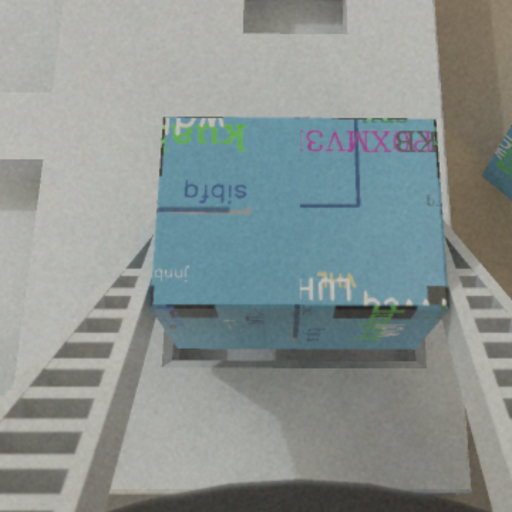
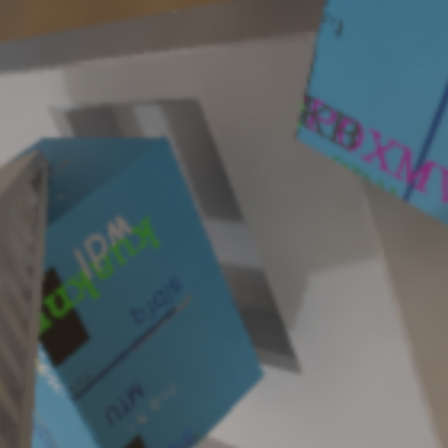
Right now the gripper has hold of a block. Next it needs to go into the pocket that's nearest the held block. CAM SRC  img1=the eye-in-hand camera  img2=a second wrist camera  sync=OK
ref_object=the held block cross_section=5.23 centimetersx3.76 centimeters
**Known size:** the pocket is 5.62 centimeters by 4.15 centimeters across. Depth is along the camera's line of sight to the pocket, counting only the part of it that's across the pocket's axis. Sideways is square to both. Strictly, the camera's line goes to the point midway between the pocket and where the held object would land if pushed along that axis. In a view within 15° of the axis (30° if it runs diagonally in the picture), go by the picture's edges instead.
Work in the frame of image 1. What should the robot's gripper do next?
It's lined up and straight, so slide it straight in.
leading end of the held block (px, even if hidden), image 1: [297, 268]
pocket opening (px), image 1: [294, 272]
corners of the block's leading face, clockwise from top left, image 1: [189, 194], [404, 195], [411, 347], [181, 346]
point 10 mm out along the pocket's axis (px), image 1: [295, 259]
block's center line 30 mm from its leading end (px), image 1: [299, 222]
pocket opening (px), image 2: [171, 237]
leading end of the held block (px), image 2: [153, 252]
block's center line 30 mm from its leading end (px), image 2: [43, 345]
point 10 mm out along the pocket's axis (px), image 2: [137, 265]
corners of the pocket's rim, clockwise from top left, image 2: [55, 114], [193, 108], [292, 365], [155, 327]
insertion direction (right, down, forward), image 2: [0.70, -0.58, 0.42]
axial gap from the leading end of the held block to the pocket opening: 6.1 mm
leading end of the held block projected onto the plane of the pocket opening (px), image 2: [173, 235]
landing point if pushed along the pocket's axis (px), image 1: [296, 275]
